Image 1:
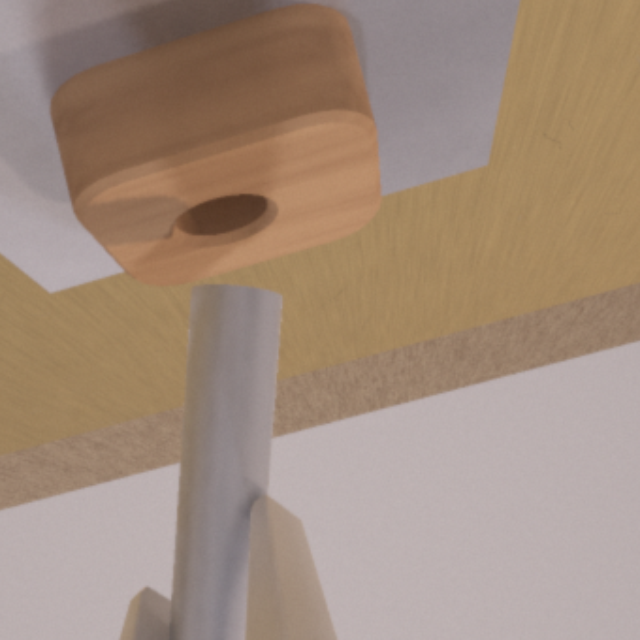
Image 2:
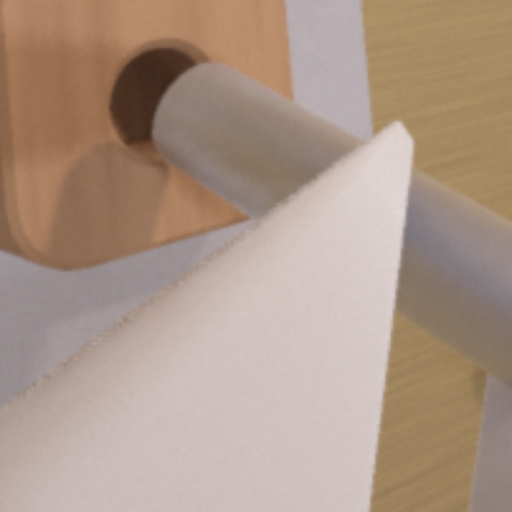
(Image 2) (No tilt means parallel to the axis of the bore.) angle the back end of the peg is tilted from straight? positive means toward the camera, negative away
-13°
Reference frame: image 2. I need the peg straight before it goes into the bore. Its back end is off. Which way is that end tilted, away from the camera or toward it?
Away from the camera.
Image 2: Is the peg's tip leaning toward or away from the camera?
It's leaning toward the camera.
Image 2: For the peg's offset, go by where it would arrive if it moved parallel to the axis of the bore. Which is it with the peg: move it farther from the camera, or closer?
Move it farther from the camera, 1 mm.
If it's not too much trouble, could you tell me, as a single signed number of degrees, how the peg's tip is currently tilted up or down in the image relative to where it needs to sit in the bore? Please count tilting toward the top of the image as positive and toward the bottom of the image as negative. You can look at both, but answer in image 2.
+16°
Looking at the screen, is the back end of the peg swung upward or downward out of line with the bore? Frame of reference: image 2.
downward
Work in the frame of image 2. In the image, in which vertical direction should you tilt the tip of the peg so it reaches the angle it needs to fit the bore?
Down
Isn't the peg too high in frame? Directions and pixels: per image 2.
No
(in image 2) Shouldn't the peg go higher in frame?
Yes
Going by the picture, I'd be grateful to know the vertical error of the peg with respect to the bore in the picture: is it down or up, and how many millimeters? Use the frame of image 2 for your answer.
Down, 1 mm
